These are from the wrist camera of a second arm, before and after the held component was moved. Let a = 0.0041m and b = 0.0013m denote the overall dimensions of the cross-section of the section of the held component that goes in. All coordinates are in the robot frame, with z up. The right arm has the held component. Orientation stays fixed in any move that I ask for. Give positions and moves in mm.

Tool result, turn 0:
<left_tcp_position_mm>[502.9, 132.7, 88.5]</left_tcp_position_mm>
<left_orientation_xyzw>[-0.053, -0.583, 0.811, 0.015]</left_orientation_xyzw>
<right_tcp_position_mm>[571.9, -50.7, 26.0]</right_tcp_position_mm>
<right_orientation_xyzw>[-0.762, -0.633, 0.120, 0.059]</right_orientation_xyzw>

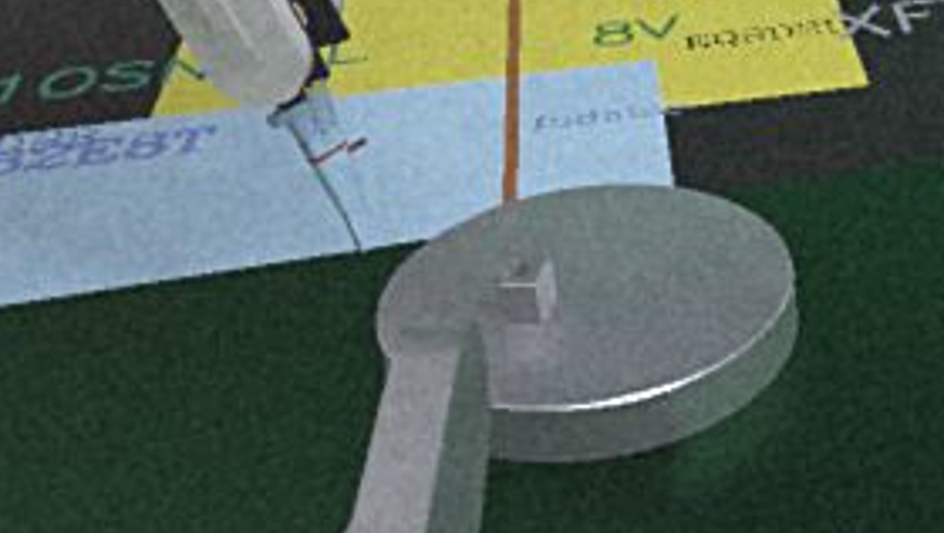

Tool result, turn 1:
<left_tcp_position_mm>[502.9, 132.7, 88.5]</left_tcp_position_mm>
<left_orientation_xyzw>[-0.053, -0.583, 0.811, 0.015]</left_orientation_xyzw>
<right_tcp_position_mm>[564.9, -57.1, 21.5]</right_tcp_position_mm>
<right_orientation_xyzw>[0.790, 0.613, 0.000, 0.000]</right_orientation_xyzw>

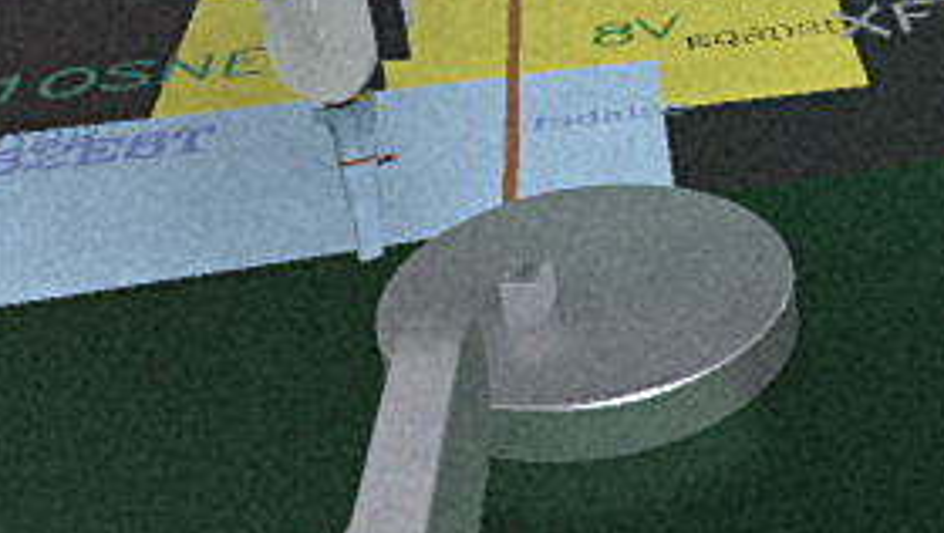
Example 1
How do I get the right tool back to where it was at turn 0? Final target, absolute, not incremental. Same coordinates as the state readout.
[571.9, -50.7, 26.0]
